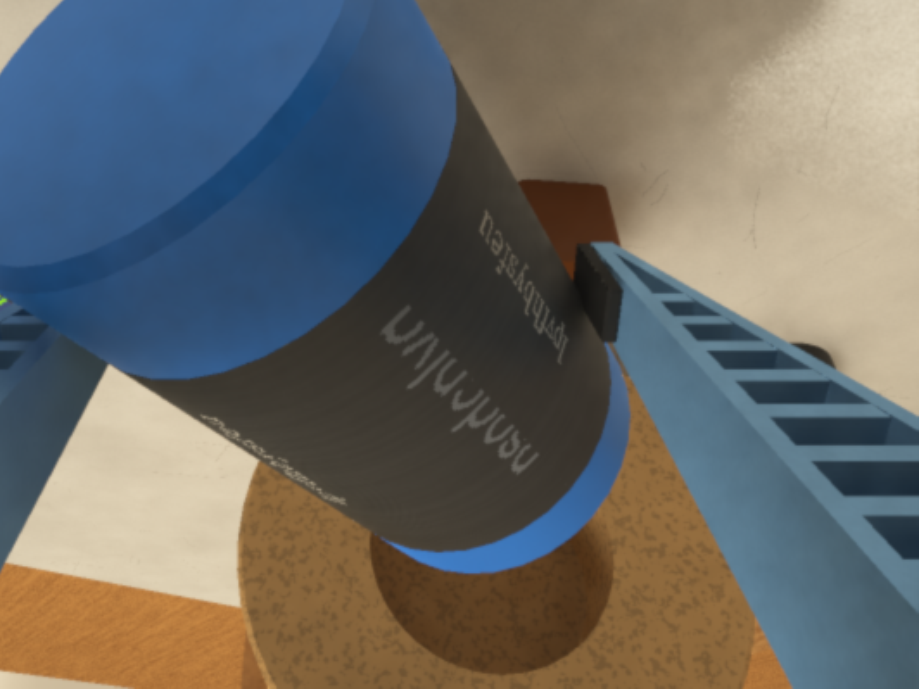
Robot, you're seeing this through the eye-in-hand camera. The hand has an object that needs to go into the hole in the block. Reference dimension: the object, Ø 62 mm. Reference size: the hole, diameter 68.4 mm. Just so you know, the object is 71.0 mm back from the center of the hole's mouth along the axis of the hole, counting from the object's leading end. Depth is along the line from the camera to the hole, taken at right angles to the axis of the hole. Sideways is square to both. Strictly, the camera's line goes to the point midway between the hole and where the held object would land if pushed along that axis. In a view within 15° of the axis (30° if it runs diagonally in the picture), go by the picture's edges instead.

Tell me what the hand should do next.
Swing the object's rear end 25° right and 12° to the far side, pivoting on its leading end. Shift the object 9.2 mm right and 3.8 mm to the far side. Then guide it straight in.
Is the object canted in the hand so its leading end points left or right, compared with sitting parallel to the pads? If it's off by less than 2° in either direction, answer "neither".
right
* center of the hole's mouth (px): (490, 543)
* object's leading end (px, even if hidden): (484, 426)
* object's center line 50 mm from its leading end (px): (377, 312)
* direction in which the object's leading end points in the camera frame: [0.47, 0.52, 0.72]
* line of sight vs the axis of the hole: 21°
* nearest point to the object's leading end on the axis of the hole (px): (530, 424)
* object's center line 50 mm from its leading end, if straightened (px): (518, 284)
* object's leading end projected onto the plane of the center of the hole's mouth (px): (455, 544)
